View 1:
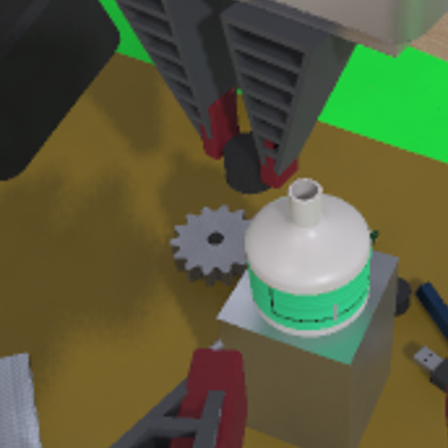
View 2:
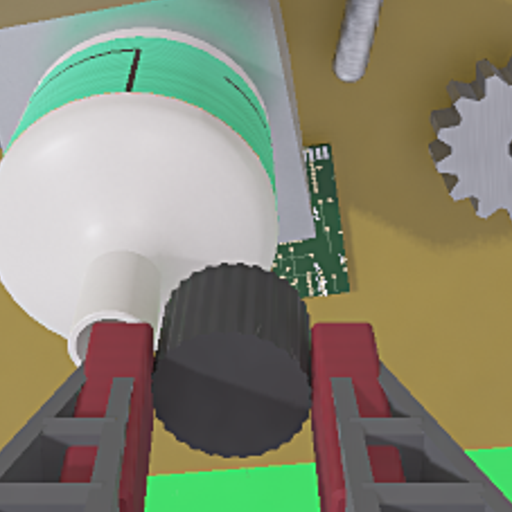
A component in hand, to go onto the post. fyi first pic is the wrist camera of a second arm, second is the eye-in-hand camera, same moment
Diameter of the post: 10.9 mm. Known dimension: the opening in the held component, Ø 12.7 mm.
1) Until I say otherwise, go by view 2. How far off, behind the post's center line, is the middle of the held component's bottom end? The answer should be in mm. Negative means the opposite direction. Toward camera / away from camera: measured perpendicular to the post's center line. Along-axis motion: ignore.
-9
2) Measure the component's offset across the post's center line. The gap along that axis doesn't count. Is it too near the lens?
Yes
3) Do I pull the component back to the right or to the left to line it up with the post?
left
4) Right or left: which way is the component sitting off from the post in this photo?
right
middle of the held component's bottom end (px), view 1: x=251, y=175
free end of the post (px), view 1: x=304, y=190
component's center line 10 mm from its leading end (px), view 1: x=250, y=152
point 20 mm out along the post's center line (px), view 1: x=302, y=143
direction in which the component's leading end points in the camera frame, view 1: [-0.05, 0.77, 0.64]
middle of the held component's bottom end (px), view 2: x=236, y=323
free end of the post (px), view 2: x=111, y=347
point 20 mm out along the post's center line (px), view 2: x=87, y=484
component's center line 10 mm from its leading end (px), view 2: x=231, y=388
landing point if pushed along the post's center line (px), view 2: x=236, y=297
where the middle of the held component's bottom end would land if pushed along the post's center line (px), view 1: x=252, y=185
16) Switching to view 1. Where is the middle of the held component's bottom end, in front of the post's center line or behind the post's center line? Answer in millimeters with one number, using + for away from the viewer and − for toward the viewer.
4
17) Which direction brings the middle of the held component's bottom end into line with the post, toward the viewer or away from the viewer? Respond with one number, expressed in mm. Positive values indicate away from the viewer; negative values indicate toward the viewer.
-4
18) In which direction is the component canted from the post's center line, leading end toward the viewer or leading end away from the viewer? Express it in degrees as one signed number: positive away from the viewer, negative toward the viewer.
2
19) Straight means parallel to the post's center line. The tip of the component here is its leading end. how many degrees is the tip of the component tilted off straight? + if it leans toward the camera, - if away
-2°
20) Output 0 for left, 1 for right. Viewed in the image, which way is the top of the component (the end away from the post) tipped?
1
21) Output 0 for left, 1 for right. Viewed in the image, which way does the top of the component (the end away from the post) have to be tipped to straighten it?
0
